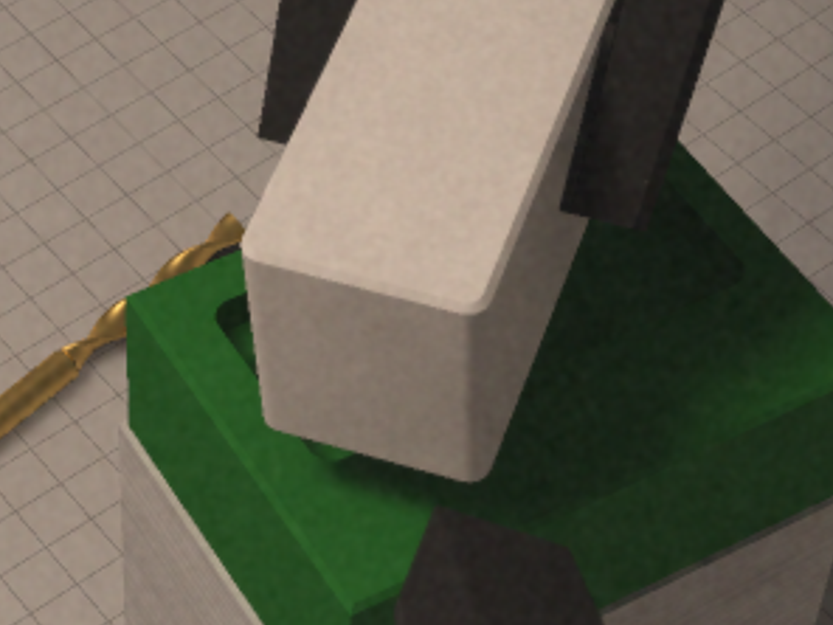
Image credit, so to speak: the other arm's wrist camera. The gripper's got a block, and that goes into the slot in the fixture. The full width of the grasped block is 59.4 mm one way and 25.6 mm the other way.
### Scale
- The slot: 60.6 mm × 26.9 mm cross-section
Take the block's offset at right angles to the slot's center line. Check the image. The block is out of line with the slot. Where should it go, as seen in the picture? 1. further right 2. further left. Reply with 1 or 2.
1

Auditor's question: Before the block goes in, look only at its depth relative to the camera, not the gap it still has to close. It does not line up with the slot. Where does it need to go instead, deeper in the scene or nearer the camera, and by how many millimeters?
Deeper in the scene, 7.2 mm

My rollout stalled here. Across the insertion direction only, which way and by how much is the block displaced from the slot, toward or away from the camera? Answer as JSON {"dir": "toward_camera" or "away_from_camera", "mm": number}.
{"dir": "toward_camera", "mm": 7.2}

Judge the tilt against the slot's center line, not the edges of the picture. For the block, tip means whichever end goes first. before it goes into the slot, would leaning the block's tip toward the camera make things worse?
no

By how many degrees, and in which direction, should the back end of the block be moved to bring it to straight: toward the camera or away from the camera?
5°, away from the camera

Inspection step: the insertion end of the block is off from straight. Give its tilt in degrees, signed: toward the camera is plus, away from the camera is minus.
-5°

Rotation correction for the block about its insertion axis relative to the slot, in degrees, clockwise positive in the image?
+39

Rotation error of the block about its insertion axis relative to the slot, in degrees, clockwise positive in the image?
-39

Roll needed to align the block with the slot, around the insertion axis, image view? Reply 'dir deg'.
cw 39

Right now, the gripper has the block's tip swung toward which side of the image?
Right
